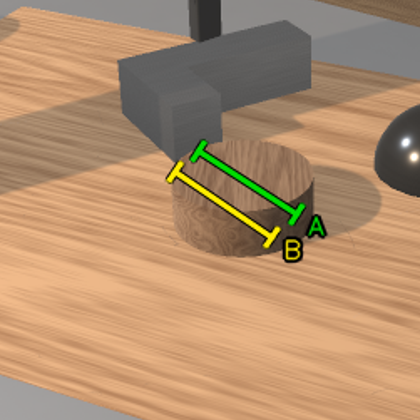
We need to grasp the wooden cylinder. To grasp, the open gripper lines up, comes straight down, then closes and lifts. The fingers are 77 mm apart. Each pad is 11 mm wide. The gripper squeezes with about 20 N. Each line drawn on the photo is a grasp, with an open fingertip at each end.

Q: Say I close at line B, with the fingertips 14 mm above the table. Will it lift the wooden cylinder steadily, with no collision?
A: Yes
